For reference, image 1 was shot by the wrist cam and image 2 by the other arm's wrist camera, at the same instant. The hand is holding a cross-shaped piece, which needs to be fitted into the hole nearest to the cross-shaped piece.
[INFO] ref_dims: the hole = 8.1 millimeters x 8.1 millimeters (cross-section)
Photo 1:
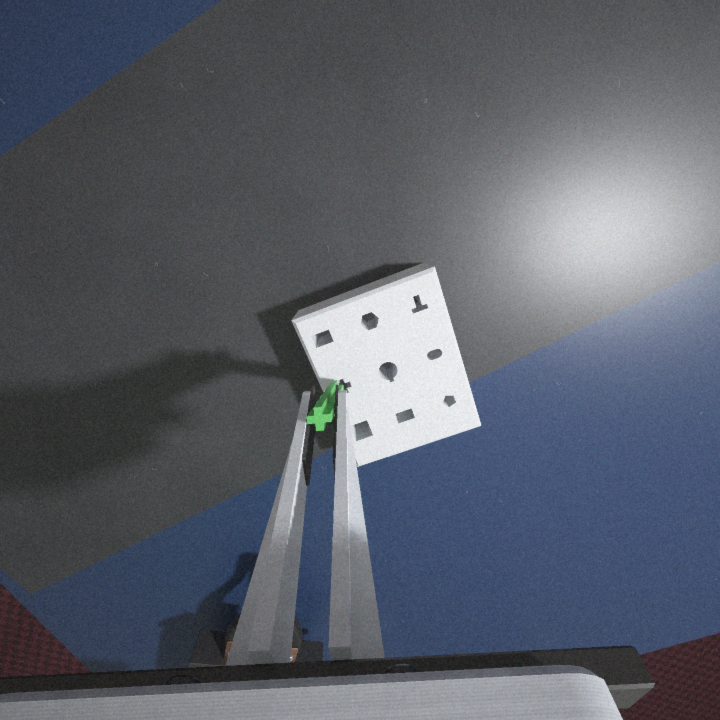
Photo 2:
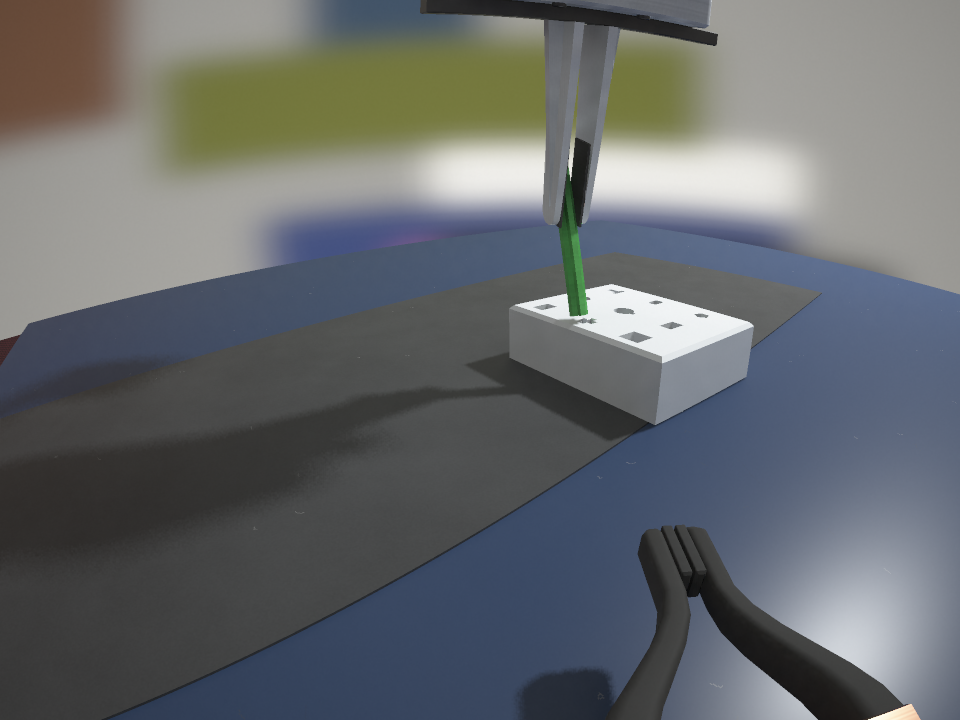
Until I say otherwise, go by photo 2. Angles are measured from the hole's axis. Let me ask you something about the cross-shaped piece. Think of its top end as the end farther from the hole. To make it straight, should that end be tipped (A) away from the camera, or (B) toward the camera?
B

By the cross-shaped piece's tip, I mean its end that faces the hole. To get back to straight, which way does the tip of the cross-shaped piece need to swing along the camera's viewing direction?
Away from the camera

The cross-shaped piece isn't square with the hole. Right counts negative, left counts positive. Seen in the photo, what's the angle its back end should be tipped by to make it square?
-9°

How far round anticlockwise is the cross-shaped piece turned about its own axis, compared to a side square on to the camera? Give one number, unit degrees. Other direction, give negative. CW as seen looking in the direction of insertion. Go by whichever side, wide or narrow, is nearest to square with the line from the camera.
30

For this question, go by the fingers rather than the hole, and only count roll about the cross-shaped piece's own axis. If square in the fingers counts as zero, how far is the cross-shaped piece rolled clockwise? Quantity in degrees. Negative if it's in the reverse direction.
-4

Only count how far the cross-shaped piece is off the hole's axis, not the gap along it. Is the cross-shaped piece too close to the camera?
Yes.

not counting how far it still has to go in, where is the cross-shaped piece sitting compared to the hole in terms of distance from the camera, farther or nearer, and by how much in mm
nearer, 0.9 mm

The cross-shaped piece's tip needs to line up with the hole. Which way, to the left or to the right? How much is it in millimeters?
right, 3.4 mm

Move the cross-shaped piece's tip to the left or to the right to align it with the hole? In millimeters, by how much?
right, 3.4 mm

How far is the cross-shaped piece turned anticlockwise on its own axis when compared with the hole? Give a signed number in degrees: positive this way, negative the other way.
-14

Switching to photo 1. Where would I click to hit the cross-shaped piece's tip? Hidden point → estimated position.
[335, 387]

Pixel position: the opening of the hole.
[342, 387]

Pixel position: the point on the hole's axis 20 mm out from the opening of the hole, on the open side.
[342, 404]

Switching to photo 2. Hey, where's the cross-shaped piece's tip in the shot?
[579, 315]

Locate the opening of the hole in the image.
[586, 320]

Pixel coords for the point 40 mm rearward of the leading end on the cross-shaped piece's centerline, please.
[567, 220]

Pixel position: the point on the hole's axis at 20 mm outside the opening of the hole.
[588, 274]

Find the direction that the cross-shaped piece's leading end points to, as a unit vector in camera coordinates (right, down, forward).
[0.13, 0.98, 0.13]

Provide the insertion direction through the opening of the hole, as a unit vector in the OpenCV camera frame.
[0.03, 0.93, 0.37]

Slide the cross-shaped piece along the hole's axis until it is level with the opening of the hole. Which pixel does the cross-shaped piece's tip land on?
[578, 320]

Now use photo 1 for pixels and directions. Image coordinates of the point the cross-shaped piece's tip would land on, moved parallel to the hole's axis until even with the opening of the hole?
[336, 385]

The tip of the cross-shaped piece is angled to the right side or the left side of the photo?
It is angled to the right side.

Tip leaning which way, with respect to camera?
Away from the camera.
